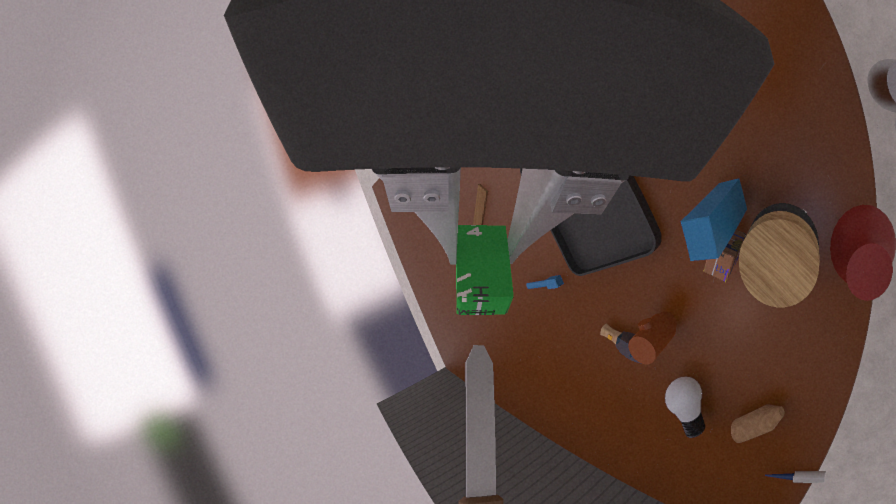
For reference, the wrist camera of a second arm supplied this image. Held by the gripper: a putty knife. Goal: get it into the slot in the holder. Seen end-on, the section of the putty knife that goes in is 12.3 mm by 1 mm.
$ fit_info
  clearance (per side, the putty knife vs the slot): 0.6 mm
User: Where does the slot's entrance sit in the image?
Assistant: [480, 312]

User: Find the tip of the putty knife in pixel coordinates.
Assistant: [478, 345]

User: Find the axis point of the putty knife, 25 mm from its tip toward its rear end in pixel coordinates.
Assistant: [480, 401]

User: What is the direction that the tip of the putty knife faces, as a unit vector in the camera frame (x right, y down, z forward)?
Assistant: [0.00, -0.83, 0.55]

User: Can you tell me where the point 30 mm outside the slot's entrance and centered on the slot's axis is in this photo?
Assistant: [482, 374]

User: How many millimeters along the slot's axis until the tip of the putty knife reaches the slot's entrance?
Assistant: 17.3 mm

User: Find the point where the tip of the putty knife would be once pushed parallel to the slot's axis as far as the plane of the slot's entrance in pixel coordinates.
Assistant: [477, 309]

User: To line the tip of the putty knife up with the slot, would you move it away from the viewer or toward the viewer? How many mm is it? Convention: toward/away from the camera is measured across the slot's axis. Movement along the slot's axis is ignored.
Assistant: Away, 3.3 mm

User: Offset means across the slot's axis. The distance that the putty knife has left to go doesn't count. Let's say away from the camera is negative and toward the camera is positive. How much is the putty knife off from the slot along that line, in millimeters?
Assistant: +3.3 mm

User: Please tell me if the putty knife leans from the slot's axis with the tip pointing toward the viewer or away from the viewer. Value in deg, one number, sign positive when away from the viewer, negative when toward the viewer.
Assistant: -0.4

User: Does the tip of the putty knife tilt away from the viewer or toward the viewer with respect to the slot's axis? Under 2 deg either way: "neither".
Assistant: neither

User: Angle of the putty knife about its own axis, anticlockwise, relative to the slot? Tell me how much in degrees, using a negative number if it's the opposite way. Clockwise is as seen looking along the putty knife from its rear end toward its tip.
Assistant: -17.1

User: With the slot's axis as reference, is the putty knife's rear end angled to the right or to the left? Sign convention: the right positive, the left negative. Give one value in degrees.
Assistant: -0.3

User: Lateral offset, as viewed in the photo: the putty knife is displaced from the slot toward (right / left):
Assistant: Left

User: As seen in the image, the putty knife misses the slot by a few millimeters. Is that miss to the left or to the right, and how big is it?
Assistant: To the left, 1.3 mm
